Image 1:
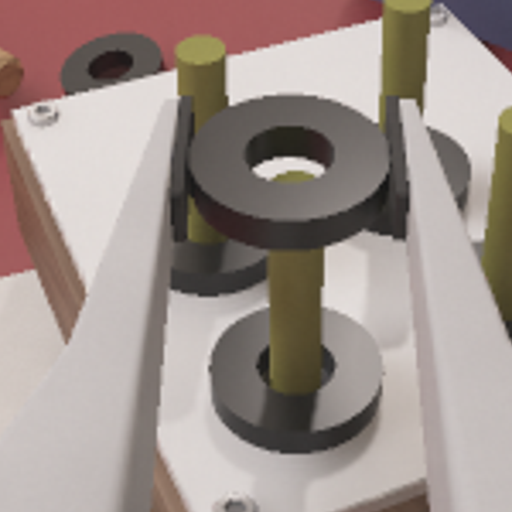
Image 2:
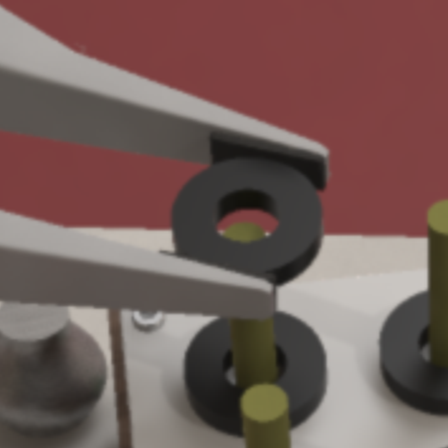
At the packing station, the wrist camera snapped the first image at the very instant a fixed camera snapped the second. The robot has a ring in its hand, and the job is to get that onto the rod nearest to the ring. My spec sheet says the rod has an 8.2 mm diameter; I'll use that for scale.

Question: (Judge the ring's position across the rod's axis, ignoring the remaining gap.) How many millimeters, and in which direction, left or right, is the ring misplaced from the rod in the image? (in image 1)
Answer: 0.9 mm, left
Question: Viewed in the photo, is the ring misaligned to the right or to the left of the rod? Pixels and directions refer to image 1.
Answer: Left
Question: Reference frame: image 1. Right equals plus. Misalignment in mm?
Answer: -0.9 mm
